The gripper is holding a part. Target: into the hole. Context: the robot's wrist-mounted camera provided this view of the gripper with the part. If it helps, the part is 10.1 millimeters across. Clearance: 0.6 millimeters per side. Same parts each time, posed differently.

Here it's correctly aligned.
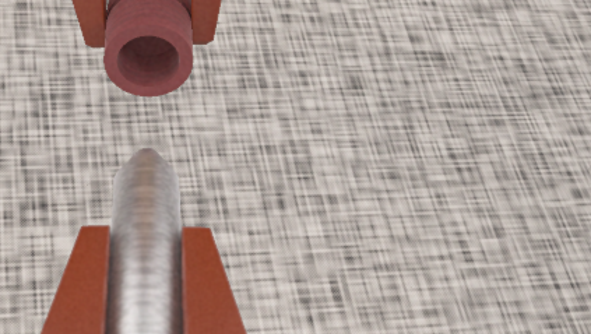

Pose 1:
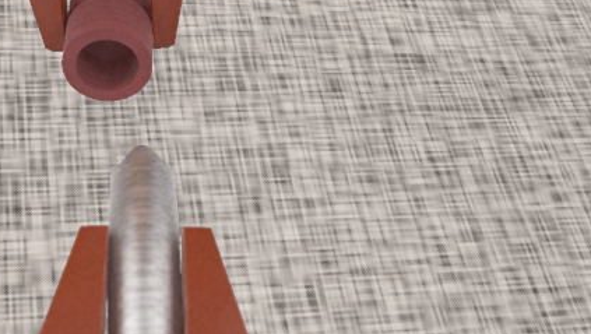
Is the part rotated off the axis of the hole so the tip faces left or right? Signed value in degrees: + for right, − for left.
-2
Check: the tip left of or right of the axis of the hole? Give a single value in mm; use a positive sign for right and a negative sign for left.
6.5
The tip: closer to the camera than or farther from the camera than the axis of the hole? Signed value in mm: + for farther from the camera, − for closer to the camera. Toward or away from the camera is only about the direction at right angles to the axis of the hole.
-0.5
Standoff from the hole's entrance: 23.3 mm

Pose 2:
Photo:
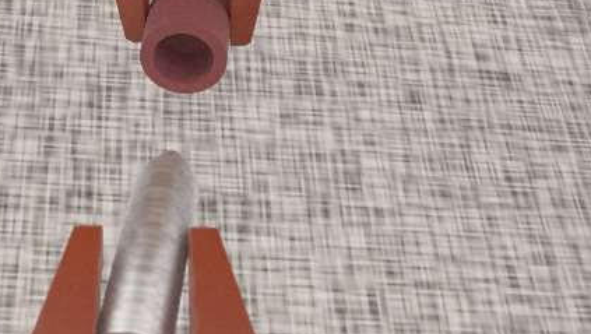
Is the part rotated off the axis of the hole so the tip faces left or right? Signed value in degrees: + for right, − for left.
2
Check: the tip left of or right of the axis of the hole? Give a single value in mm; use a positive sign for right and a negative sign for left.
0.8
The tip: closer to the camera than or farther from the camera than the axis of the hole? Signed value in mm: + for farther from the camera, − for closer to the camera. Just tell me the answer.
-1.3
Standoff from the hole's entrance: 28.5 mm

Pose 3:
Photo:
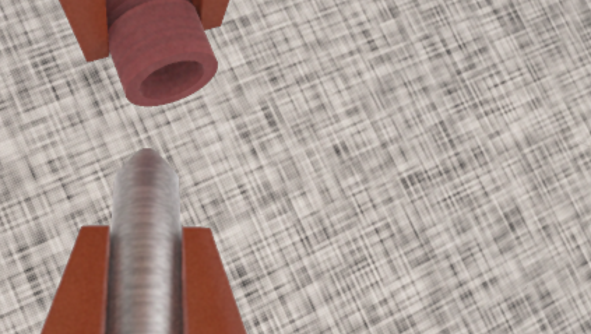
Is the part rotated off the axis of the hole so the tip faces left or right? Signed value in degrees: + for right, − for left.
13
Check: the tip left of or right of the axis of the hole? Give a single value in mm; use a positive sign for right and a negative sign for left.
-8.1
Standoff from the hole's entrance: 11.5 mm

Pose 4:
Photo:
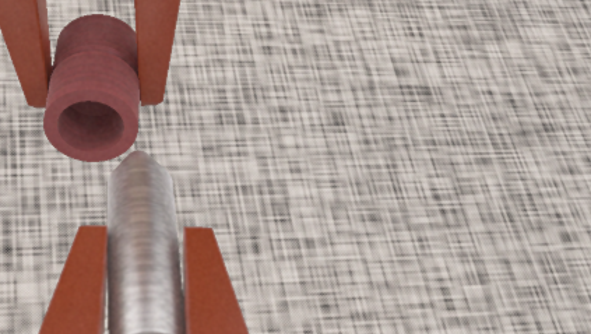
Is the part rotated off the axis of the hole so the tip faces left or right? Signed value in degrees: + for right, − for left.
-4
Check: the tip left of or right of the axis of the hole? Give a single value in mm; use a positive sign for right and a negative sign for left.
8.2
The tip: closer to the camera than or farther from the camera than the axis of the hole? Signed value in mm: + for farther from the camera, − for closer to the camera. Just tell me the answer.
-3.0
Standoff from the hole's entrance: 10.6 mm

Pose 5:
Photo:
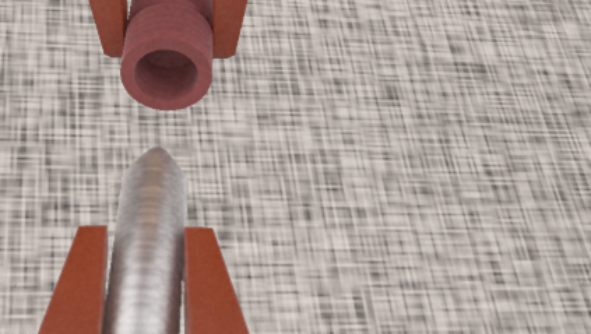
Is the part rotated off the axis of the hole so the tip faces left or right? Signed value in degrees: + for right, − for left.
0
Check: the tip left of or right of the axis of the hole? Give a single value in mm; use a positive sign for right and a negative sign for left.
-0.2
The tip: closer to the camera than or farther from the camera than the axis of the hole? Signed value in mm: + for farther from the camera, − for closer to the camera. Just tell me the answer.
0.0
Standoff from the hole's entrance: 20.7 mm

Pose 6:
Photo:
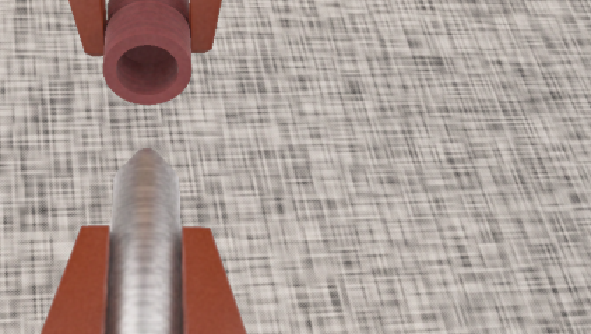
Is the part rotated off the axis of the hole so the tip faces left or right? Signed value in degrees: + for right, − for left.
0
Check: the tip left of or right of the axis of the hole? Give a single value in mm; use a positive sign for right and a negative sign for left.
0.2
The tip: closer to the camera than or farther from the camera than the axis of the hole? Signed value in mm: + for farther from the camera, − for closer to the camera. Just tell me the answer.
-1.8
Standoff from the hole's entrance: 25.1 mm
